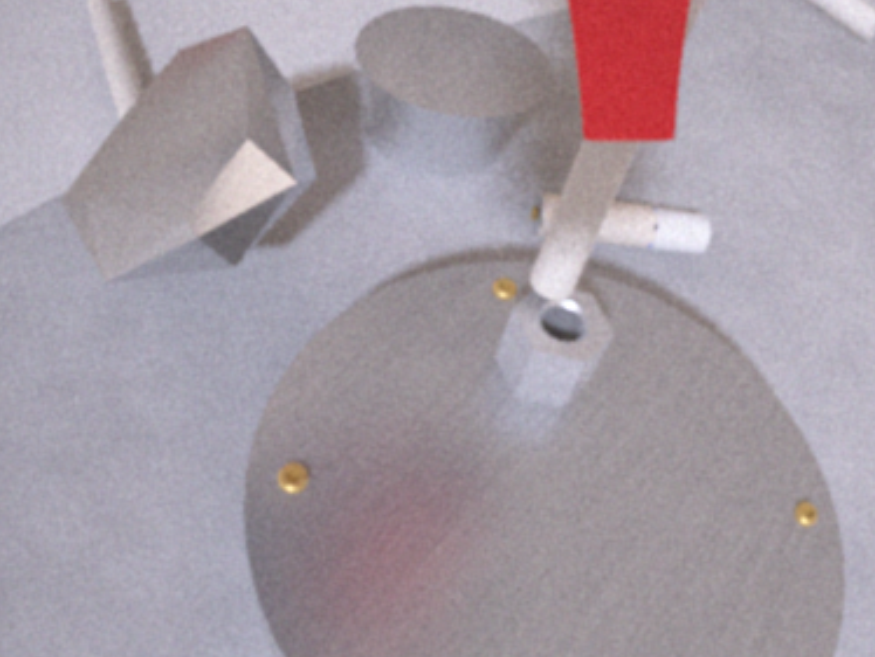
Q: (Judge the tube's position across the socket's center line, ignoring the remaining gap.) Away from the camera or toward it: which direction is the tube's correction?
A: Toward the camera.
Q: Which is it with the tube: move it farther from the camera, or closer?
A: Move it closer to the camera, 5 mm.
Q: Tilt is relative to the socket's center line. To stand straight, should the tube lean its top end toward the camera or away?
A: toward
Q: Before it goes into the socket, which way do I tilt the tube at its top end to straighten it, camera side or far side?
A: Camera side
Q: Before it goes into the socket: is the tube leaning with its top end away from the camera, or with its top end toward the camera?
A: away
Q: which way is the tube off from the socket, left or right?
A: left
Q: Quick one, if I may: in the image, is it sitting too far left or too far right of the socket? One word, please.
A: left
